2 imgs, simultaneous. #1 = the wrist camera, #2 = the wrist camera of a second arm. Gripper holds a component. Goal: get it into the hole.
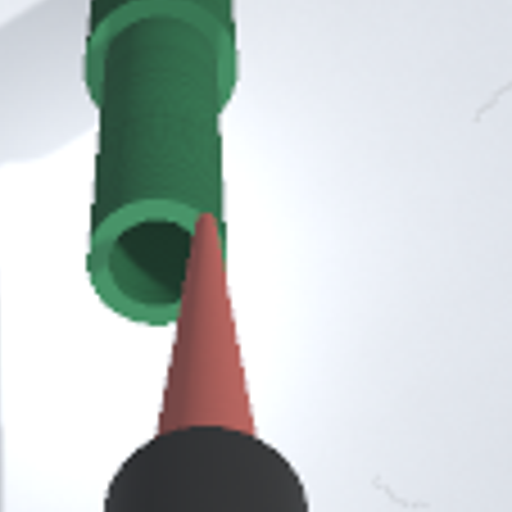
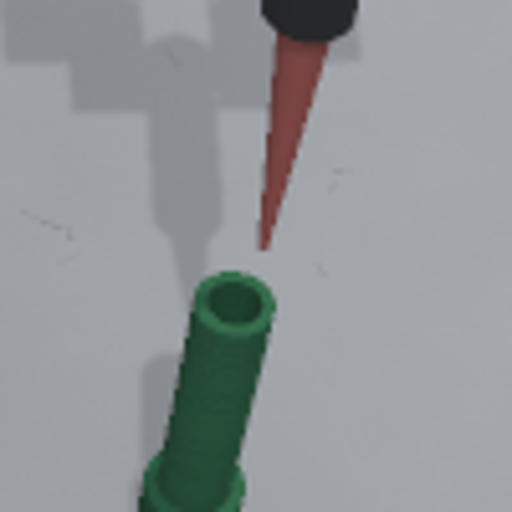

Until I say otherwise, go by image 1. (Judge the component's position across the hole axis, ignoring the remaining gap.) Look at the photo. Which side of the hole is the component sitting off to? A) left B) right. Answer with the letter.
B

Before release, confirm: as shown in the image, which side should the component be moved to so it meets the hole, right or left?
Left

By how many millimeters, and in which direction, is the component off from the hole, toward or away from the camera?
5.8 mm toward the camera

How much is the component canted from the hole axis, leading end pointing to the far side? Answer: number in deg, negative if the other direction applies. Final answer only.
2

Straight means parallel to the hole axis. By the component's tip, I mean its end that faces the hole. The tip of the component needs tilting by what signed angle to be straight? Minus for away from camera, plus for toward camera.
+2°
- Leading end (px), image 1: (205, 221)
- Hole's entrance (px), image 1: (156, 263)
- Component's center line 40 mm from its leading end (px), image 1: (205, 494)
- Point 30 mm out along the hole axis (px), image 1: (152, 469)
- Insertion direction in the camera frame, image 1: [-0.01, -0.37, 0.93]
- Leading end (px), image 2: (262, 247)
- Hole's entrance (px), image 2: (234, 303)
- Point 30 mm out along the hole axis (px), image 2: (268, 152)
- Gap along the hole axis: 4.7 mm
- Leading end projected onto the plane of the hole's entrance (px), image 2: (257, 269)
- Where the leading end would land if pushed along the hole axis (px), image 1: (205, 195)

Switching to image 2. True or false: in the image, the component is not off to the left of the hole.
True

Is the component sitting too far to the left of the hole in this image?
No
